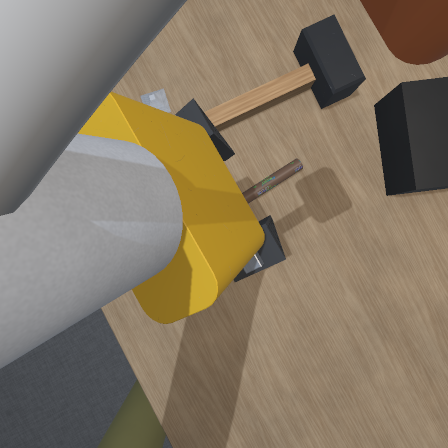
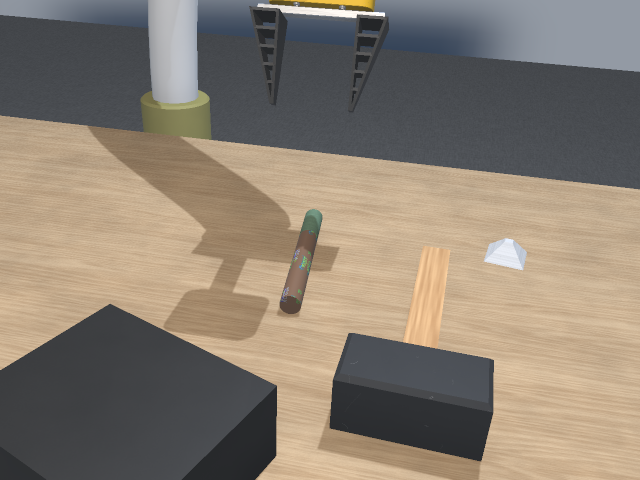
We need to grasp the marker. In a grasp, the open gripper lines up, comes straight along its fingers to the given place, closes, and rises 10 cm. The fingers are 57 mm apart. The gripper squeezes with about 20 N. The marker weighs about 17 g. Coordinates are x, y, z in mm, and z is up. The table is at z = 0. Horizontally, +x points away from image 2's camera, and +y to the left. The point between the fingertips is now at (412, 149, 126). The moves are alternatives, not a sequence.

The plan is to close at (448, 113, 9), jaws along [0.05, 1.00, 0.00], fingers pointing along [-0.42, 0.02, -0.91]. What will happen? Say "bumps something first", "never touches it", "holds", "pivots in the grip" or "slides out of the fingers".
bumps something first

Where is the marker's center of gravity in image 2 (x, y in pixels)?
(303, 255)

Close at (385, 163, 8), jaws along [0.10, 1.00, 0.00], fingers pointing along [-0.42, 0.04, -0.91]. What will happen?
It's held firmly, and lifts cleanly.

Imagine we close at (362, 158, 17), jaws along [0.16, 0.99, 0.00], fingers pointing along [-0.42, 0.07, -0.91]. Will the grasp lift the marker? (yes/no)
no

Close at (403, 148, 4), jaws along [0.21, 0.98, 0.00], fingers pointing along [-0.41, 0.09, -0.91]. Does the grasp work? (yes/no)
yes

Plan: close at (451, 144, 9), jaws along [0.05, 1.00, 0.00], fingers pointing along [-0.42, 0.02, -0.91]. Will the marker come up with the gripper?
Yes

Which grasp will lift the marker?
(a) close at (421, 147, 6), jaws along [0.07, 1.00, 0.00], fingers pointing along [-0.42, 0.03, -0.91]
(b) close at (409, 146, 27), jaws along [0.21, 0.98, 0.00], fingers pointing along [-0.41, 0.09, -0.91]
(a)

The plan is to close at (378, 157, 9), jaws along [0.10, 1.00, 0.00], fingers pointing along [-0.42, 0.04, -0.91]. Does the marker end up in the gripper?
Yes.

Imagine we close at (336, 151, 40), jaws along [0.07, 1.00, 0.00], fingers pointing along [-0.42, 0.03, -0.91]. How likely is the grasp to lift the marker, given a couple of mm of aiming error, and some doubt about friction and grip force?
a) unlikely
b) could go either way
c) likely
a

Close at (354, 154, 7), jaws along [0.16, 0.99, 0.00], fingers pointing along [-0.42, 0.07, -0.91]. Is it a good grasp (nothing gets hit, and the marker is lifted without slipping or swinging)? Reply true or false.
true
